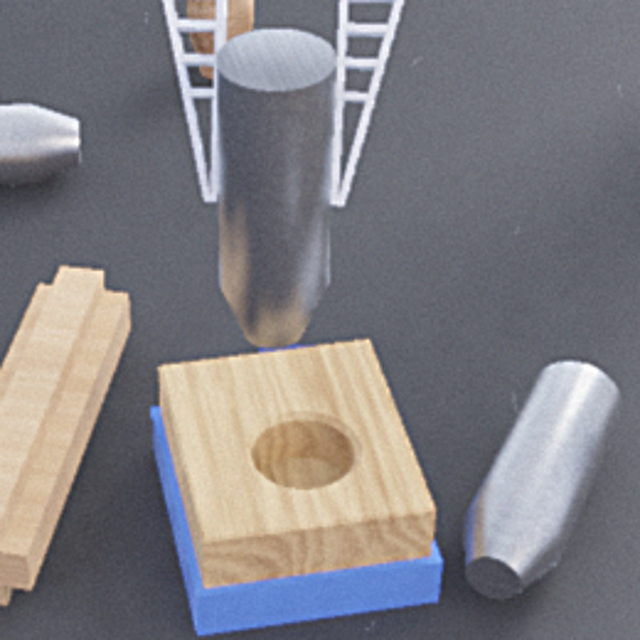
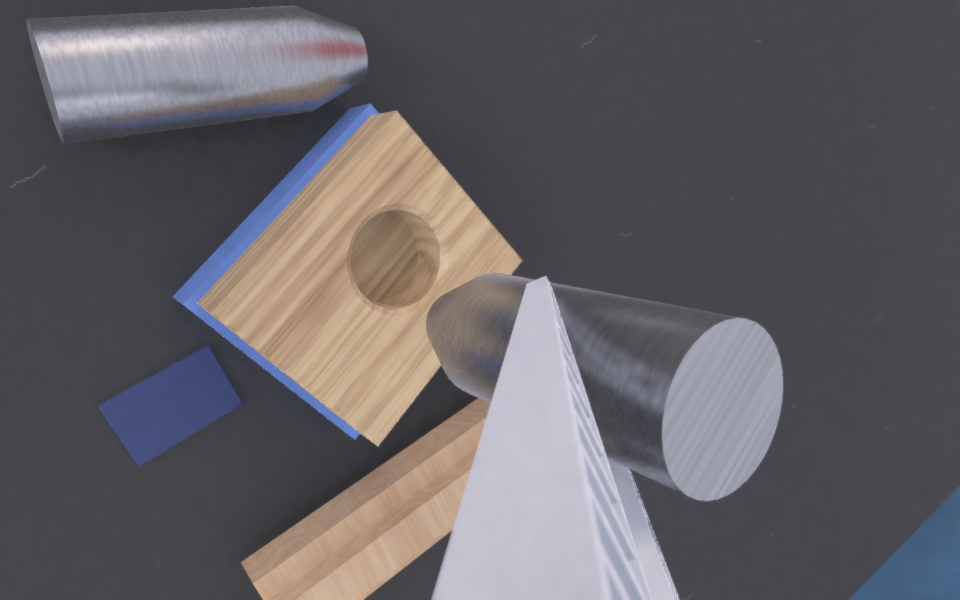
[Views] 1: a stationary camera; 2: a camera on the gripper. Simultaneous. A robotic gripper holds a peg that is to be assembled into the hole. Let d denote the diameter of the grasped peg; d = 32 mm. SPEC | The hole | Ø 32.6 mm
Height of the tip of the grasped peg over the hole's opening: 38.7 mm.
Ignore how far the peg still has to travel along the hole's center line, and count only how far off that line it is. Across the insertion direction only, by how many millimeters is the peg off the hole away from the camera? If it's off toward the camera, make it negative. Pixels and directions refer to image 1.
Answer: +10 mm

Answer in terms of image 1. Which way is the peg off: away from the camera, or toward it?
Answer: away

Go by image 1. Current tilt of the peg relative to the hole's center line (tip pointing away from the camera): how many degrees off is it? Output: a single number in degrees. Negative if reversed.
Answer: 0

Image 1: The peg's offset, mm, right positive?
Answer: -10 mm

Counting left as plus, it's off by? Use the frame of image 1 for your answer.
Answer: 10 mm

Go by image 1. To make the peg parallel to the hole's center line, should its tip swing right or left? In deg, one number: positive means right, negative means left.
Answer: 0

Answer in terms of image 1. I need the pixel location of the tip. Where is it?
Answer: (273, 330)

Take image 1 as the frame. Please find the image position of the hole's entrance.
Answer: (303, 449)

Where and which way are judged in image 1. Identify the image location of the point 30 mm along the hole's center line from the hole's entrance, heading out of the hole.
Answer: (305, 374)

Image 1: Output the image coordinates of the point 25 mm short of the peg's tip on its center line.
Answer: (273, 262)

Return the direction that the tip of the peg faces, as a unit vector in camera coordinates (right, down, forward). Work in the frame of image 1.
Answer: [0.03, 0.71, 0.70]

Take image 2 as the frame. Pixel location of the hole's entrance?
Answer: (400, 260)

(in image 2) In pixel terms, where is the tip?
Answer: (453, 322)

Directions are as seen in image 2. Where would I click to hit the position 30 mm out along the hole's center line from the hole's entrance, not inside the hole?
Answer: (446, 269)

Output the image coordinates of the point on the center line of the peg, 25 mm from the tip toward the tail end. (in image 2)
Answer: (504, 339)

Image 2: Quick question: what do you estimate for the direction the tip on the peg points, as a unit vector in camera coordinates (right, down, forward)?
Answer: [-0.55, -0.14, 0.82]

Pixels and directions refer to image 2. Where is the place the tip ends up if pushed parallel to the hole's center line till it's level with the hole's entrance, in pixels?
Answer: (391, 302)

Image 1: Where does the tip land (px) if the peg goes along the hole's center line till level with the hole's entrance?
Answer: (272, 427)
